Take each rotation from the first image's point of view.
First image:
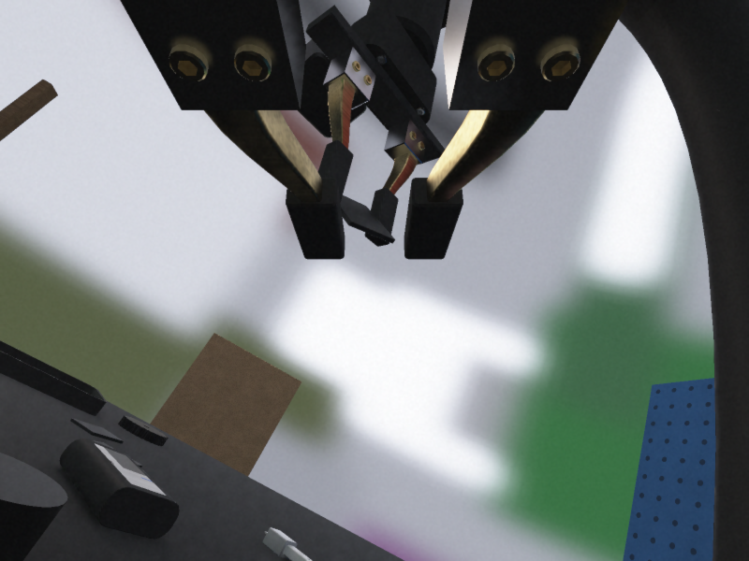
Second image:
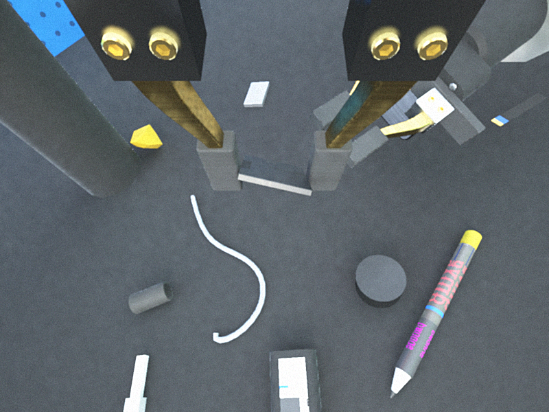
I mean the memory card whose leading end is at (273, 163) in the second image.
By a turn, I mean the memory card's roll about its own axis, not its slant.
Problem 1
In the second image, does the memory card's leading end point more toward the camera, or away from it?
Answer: Away
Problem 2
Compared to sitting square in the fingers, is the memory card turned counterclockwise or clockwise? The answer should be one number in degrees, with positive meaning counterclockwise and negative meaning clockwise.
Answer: 14
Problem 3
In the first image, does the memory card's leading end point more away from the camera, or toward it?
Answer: Toward
